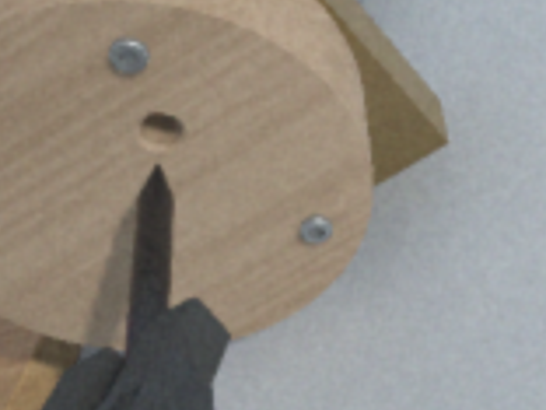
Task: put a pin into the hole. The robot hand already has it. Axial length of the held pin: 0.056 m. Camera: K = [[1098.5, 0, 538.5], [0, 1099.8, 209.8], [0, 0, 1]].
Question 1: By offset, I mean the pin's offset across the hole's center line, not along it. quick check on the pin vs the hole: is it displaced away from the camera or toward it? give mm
away from the camera, 5 mm

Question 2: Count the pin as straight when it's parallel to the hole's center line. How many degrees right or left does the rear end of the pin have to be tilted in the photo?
2° left.

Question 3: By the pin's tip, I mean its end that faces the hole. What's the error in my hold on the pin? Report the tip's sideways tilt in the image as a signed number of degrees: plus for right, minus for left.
-2°

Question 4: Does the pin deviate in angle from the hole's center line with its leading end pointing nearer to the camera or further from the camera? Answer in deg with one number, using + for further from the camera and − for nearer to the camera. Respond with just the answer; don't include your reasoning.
-1

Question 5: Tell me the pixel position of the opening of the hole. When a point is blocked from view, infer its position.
[160, 133]

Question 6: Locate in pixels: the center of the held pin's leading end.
[158, 165]

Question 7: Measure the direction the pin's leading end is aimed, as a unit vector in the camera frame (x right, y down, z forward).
[-0.20, -0.68, 0.71]

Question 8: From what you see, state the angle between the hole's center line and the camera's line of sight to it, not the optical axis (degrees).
38°

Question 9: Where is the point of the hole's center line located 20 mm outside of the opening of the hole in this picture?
[149, 229]

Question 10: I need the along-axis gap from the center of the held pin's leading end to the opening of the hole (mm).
2 mm

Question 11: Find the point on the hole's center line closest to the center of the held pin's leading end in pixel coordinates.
[159, 140]

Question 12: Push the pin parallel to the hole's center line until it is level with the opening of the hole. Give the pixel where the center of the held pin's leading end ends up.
[158, 158]

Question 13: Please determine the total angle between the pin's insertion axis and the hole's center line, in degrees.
2°
